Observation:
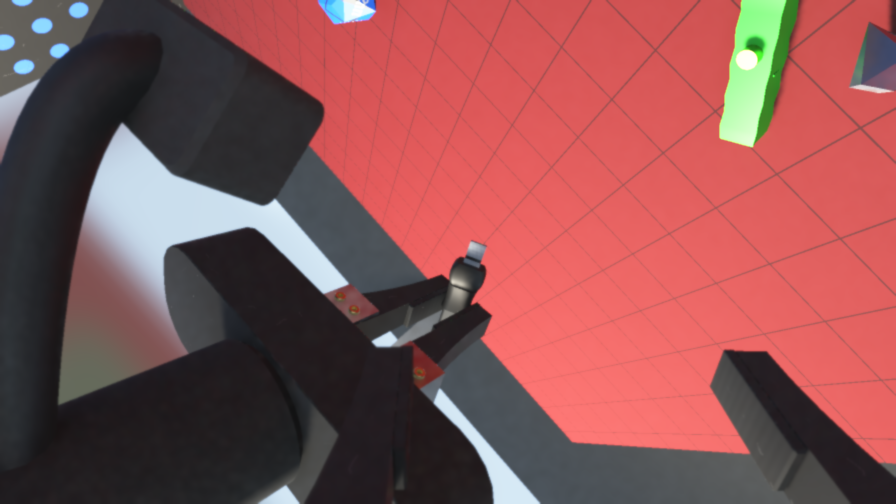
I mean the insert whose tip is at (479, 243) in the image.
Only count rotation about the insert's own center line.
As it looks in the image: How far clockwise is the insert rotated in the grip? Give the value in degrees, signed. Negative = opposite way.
-29
